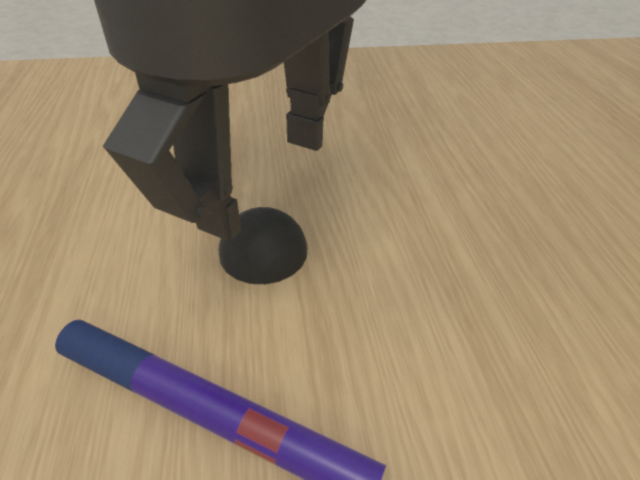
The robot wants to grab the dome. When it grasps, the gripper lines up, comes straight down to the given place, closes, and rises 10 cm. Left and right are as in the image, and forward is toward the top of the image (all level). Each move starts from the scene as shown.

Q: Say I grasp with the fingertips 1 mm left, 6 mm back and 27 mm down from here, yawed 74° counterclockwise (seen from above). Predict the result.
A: It slips out of the fingers as they lift.

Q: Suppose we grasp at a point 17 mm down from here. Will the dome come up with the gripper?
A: No.

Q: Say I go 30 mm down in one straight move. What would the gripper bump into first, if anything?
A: Nothing

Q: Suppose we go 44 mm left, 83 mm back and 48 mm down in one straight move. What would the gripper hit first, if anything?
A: The dome
